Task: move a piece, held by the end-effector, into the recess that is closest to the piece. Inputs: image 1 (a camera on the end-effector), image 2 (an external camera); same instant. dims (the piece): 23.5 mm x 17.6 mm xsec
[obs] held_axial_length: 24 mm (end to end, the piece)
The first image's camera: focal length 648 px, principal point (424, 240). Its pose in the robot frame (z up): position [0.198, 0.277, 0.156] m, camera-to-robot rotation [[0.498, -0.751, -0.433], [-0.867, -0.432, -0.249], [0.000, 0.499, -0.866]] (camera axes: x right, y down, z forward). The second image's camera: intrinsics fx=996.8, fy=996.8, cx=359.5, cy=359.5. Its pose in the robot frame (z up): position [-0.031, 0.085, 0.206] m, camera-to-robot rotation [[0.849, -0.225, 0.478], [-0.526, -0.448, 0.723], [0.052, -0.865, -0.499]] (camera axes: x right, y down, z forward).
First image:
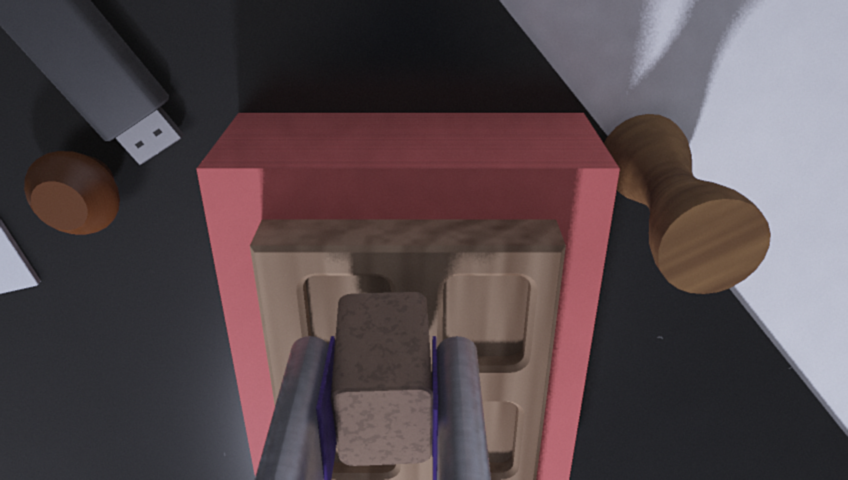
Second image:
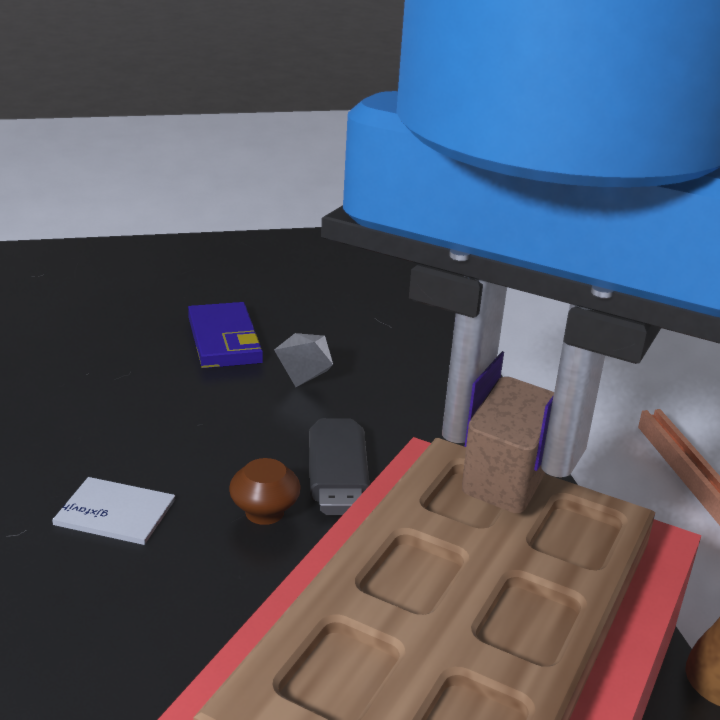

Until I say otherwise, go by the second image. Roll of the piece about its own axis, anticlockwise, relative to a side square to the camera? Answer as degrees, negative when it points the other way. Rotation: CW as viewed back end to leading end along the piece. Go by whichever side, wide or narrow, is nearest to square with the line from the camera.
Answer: -16

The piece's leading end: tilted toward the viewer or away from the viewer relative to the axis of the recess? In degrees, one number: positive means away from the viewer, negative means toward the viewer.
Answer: 10

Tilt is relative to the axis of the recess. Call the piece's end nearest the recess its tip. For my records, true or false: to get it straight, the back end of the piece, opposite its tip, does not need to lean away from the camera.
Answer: False

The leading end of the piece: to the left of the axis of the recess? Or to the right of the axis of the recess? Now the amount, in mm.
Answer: 9 mm right

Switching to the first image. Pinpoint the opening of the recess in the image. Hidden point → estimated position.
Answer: (348, 325)

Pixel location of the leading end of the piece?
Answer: (384, 331)

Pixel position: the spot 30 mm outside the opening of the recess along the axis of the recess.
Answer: (331, 428)

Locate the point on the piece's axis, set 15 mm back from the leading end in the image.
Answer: (384, 391)

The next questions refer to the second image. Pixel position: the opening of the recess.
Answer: (470, 491)

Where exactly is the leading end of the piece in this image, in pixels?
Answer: (506, 475)

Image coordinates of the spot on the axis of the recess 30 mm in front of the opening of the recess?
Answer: (483, 397)

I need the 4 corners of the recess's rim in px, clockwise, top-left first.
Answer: (457, 458), (519, 479), (485, 528), (419, 504)

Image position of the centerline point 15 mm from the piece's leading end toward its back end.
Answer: (512, 435)

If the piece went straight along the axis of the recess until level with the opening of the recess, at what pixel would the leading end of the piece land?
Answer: (503, 495)

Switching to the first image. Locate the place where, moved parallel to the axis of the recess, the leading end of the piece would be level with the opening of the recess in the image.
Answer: (385, 313)

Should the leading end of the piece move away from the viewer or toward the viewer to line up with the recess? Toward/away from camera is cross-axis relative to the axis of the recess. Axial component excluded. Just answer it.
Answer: away

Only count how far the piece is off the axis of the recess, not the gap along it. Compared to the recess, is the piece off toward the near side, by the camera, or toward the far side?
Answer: Toward the near side, 4 mm.

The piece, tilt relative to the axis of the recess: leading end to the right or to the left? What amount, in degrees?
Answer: 4 degrees left
